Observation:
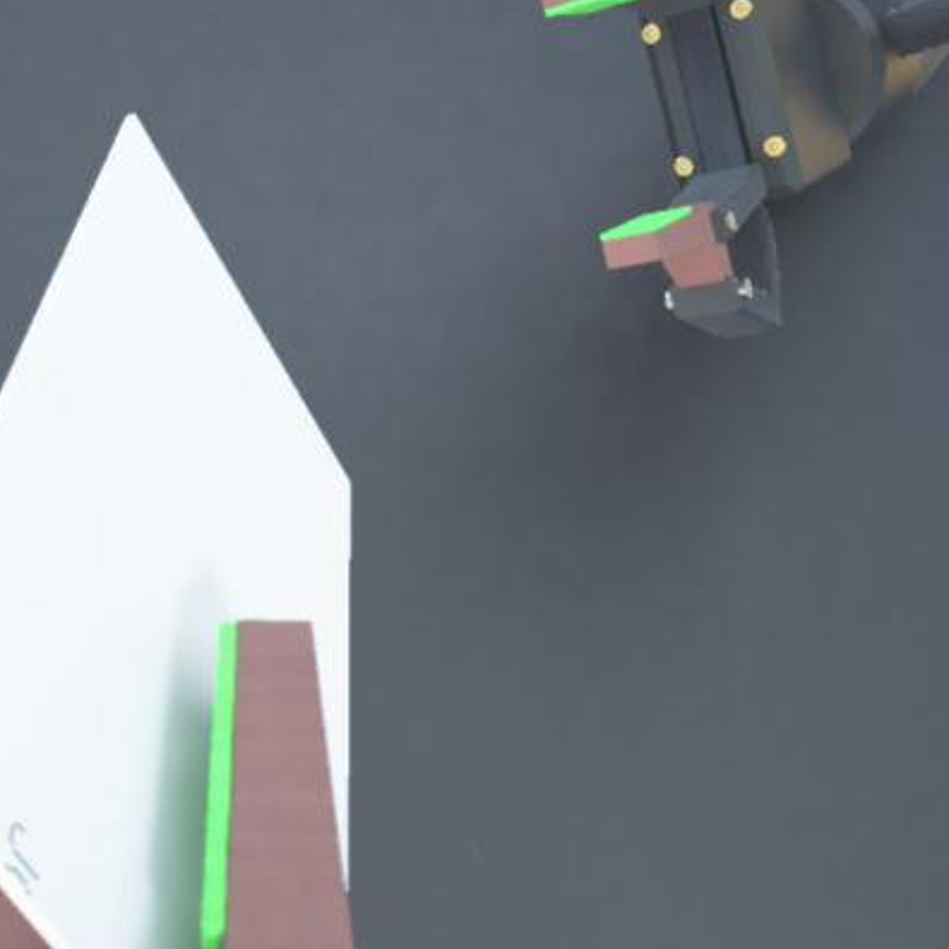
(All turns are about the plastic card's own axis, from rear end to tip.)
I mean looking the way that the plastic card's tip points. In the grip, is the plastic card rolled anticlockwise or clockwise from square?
anticlockwise

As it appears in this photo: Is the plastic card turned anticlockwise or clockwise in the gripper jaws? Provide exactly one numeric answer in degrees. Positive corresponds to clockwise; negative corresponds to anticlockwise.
-28

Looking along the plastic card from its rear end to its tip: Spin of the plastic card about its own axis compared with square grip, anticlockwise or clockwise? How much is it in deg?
28 degrees anticlockwise
